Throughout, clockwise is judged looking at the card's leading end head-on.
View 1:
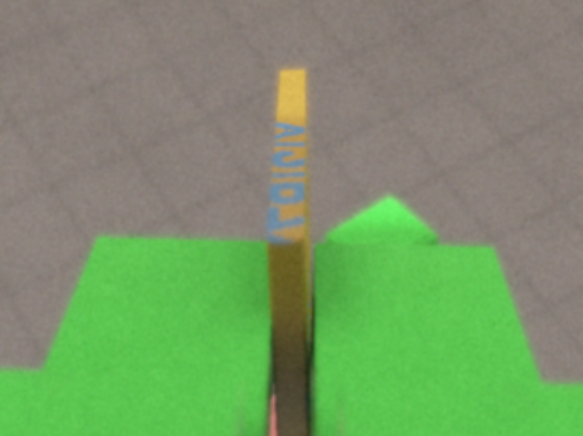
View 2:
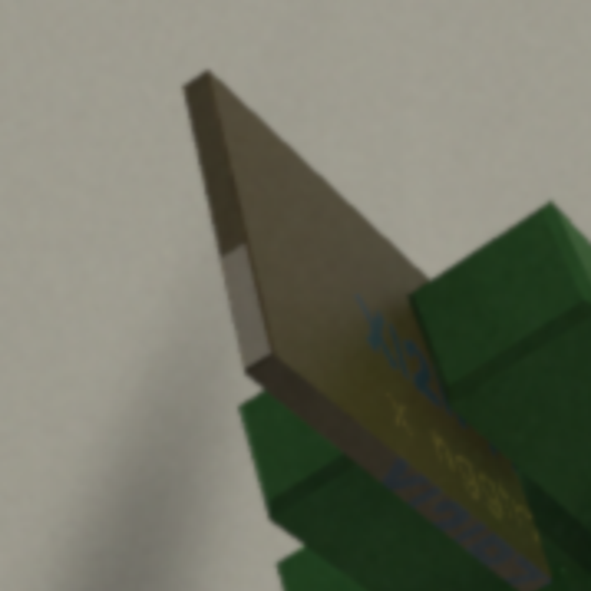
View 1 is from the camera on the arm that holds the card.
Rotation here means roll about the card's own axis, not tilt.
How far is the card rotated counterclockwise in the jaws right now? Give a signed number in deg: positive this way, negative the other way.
-3
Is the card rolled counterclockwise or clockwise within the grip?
clockwise
